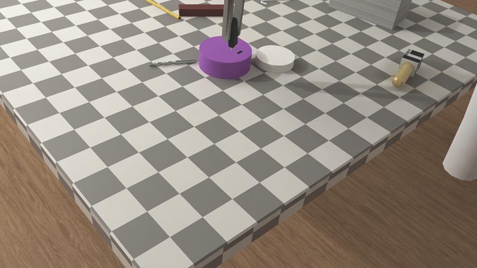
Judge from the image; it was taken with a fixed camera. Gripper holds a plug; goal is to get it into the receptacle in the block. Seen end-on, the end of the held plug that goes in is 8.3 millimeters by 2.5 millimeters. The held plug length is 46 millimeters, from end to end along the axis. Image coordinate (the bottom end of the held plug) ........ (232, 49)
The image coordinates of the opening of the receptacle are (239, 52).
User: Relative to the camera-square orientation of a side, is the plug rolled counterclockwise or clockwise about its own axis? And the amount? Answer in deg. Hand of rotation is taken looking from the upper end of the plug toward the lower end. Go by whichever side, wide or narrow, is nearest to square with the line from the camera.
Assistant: Unclear from this view: somewhere between 51 deg clockwise and 24 deg counterclockwise. A closer look or another angle would help.

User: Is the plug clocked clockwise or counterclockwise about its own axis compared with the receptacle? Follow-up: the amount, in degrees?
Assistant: Hard to tell from this view: probably between 32 deg clockwise and 43 deg counterclockwise. A closer look or another angle would help.

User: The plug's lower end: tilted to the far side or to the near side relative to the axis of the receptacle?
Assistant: Far side

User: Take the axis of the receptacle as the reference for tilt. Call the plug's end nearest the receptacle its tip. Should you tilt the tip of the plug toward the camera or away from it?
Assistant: toward

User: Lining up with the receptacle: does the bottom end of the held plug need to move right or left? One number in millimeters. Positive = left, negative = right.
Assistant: -10

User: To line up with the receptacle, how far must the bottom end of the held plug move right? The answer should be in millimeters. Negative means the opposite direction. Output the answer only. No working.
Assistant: 10

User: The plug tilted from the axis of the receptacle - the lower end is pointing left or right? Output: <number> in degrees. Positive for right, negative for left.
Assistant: 4

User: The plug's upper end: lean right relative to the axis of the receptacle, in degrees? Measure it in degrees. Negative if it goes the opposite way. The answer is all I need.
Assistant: -4

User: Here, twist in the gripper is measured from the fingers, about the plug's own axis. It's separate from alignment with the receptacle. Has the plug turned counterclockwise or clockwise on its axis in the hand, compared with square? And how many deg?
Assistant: Unclear from this view: somewhere between 4 deg clockwise and 71 deg counterclockwise. I'd look again from closer, or from another side.

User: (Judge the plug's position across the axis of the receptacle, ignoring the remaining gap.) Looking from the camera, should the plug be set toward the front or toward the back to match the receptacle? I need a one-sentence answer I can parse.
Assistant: It should be set toward the back.

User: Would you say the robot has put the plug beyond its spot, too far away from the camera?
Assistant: No

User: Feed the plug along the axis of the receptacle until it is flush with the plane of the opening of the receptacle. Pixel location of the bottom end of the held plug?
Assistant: (231, 61)
